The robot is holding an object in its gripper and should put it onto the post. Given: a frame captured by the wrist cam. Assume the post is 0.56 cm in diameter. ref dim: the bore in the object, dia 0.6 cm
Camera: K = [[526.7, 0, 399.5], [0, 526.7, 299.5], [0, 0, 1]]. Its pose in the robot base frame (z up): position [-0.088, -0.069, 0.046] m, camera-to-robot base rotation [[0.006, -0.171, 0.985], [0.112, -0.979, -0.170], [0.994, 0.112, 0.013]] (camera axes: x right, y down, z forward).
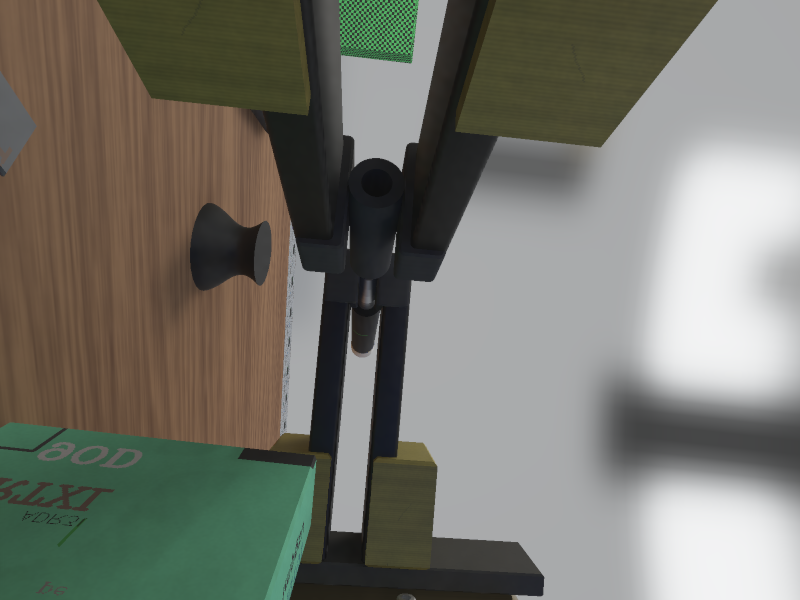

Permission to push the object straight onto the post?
Yes. It's lined up and straight, so push it straight on.
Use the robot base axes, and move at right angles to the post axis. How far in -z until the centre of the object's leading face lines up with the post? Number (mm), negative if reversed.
0.0
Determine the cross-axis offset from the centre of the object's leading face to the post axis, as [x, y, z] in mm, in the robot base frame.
[0.0, 0.0, 0.0]
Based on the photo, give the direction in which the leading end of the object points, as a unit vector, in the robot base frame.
[0.89, -0.45, -0.04]
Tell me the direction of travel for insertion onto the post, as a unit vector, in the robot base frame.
[0.89, -0.45, -0.04]
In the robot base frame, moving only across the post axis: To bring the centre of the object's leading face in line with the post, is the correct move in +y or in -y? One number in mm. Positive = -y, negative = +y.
0.0
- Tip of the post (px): [368, 273]
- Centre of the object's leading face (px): [370, 260]
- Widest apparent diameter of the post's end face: 15 px
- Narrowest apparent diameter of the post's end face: 14 px
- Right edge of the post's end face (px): [376, 274]
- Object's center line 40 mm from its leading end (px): [376, 187]
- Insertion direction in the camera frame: [-0.09, 0.29, 0.95]
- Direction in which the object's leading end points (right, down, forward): [-0.08, 0.29, 0.95]
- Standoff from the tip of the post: 10.1 mm
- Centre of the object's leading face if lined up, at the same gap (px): [370, 260]
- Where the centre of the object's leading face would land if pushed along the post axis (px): [369, 273]
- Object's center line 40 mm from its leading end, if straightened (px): [376, 187]
